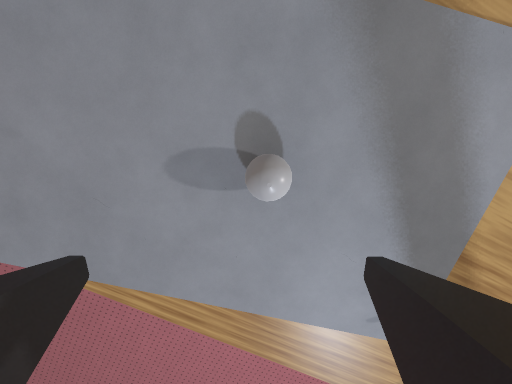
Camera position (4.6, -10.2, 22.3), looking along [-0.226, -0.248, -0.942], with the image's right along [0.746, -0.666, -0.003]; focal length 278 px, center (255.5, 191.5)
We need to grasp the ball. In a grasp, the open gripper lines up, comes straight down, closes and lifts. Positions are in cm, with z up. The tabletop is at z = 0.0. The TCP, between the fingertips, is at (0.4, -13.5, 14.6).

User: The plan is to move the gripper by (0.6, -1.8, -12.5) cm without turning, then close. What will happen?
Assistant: It's held firmly, and lifts cleanly.

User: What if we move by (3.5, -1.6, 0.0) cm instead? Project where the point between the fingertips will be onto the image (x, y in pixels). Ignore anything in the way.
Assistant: (342, 235)

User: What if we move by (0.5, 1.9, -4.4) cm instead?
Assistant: (215, 176)
